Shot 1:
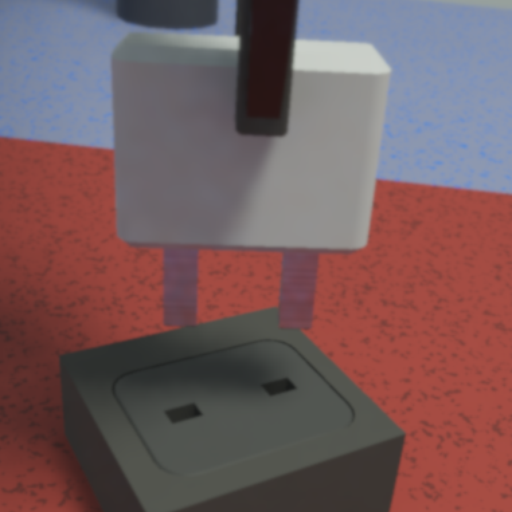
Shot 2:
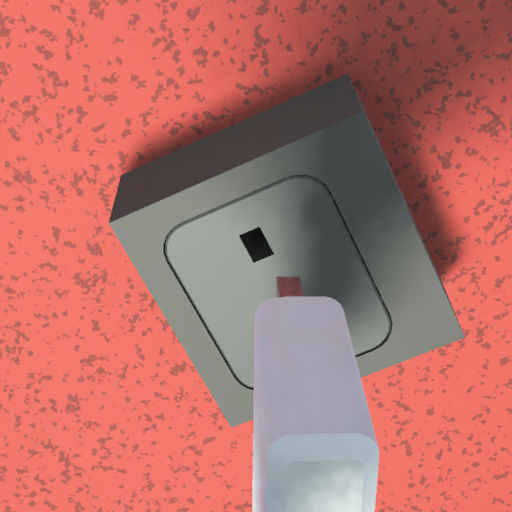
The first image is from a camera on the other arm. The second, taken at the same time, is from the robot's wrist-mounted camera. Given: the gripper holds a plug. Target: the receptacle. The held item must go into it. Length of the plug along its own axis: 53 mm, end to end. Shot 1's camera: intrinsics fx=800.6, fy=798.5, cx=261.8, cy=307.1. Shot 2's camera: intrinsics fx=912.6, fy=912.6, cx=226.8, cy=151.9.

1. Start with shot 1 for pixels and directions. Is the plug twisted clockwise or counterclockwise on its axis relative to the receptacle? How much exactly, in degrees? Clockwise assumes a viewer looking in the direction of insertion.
Clockwise, 26 degrees
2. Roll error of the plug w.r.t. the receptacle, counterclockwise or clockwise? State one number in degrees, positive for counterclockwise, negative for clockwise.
-26
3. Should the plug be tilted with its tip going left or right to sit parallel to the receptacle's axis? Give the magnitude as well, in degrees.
Left, 1 degree
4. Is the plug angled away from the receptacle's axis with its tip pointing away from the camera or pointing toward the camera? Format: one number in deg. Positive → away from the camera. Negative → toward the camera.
-1
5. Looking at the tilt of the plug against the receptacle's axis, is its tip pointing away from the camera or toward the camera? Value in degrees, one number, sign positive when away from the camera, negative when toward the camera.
-1
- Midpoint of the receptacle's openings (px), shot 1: [232, 399]
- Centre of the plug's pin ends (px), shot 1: [237, 323]
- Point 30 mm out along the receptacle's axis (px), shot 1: [240, 271]
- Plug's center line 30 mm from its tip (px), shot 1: [245, 177]
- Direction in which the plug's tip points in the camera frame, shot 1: [-0.06, 0.86, 0.50]
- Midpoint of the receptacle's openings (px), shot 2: [280, 288]
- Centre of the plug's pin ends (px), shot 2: [285, 343]
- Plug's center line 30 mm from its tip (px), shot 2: [301, 460]
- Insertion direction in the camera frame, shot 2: [0.00, -0.39, 0.92]
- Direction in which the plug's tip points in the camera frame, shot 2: [-0.02, -0.39, 0.92]
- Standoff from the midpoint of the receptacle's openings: 18.5 mm
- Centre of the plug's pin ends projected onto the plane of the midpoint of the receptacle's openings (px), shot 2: [280, 289]
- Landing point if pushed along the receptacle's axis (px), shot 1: [232, 399]
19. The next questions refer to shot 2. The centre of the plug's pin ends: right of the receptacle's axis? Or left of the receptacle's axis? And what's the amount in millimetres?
Right, 0.1 mm
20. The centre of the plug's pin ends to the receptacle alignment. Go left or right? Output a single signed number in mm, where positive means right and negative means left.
-0.1
